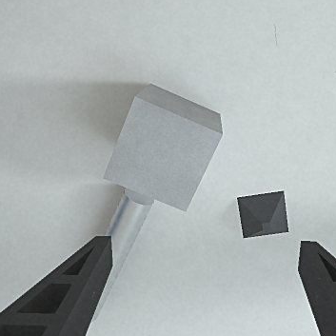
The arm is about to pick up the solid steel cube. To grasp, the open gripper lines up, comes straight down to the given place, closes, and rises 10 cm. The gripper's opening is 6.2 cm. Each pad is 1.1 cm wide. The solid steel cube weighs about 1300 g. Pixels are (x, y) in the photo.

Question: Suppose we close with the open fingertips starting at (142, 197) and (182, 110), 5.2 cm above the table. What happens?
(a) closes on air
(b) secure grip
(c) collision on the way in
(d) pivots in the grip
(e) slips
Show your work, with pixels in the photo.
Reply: Way in: clear.
The fingers overlap it by 0.4 cm from their tips.
Width at the pads: 5.5 cm
Once gripped, the pads press on it head-on.
Weight: about 1300 g
Center of mass: (167, 143), 0.0 cm horizontally from the middle of where it's gripped
The pads can hold that.
Answer: b
